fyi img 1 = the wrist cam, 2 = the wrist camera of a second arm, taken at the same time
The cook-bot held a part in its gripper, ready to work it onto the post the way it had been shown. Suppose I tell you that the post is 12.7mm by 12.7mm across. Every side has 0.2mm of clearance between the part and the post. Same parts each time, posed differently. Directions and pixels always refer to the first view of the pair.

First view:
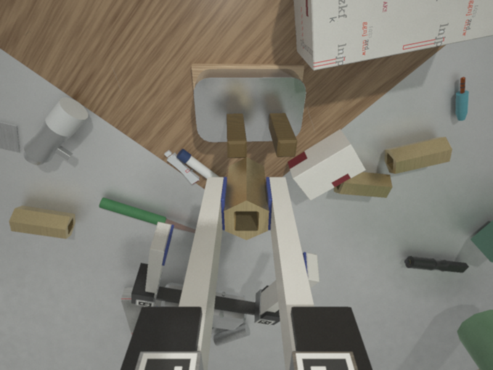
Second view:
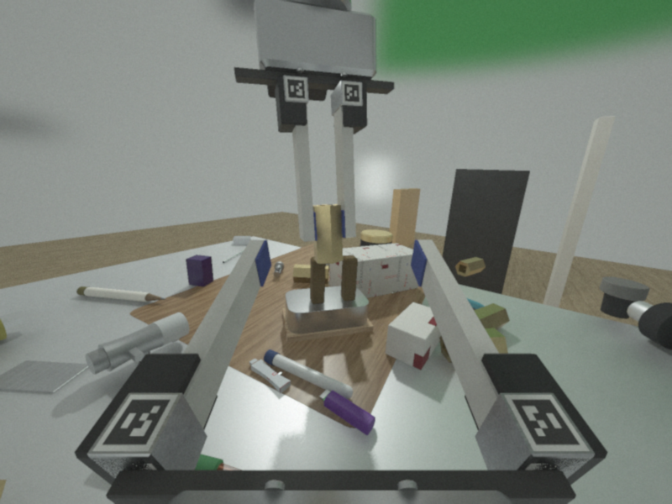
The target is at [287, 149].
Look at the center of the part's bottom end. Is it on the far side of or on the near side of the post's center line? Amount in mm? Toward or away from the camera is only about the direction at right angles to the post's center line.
10.1 mm to the far side

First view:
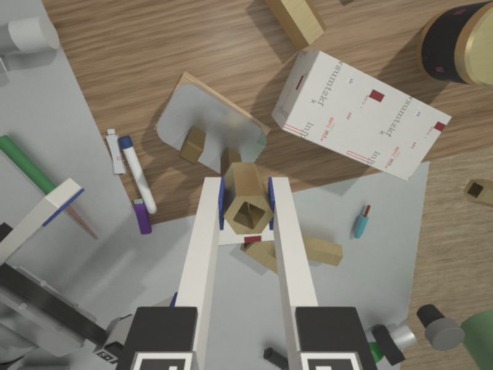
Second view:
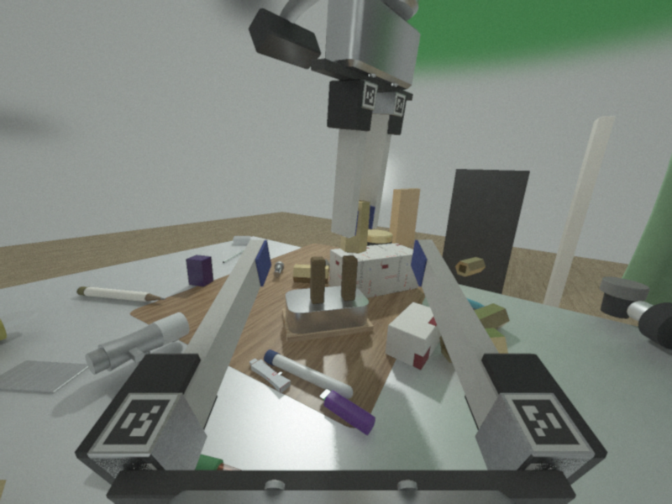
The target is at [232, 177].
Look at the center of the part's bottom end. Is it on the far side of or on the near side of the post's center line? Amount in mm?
0.8 mm to the near side
